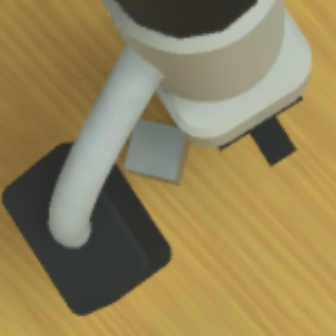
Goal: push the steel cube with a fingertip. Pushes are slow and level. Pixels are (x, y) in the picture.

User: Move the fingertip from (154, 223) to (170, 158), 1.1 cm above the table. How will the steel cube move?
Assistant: It slides, and turns counterclockwise by about 20° (seen from above).
